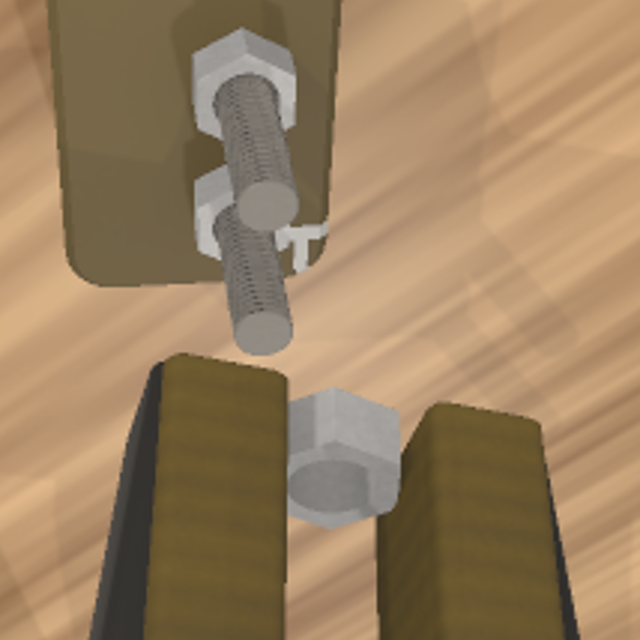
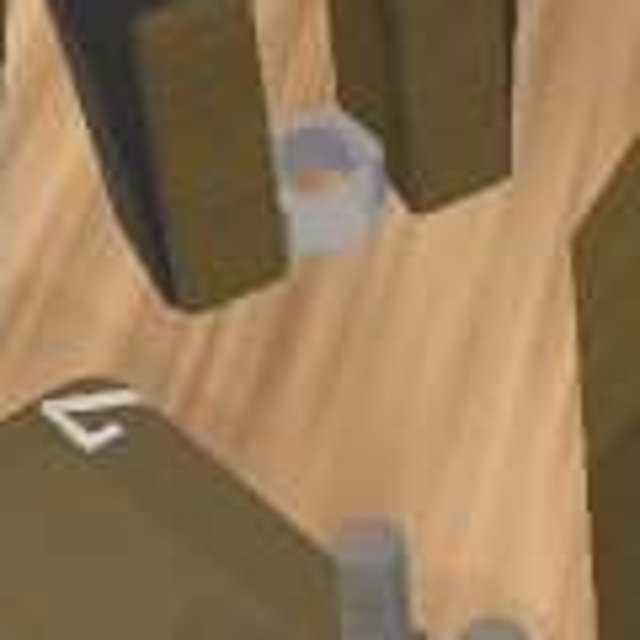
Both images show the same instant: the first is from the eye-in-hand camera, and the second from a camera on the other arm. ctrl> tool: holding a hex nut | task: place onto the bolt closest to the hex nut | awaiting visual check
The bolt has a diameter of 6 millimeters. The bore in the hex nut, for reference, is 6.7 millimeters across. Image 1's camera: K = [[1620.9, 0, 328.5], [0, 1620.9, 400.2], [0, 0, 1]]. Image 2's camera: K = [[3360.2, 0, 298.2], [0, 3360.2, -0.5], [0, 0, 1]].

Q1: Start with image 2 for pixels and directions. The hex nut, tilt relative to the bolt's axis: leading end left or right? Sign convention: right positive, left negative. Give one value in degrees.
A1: 1
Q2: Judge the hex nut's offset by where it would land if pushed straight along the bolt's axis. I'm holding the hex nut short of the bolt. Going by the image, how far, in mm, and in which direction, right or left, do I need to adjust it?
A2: 2 mm, right
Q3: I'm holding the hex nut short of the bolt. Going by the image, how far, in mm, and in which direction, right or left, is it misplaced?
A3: 2 mm, left
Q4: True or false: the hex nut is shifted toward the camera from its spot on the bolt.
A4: False
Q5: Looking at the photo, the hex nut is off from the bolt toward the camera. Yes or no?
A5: No
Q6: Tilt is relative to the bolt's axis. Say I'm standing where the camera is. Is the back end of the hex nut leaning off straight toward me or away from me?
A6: Toward
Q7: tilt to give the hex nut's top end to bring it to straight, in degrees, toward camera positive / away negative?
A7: -12°
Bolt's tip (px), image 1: (268, 207)
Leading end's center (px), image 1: (331, 430)
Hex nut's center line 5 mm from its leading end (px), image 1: (332, 485)
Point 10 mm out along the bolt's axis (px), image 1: (282, 277)
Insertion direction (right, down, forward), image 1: [-0.15, -0.68, 0.72]
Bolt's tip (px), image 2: (369, 539)
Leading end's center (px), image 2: (318, 202)
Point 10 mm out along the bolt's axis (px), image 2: (361, 450)
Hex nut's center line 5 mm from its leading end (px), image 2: (313, 160)
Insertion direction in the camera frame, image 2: [0.07, 0.81, 0.58]
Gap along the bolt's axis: 33 mm
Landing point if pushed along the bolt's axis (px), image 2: (346, 512)
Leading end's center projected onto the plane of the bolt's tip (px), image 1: (276, 173)
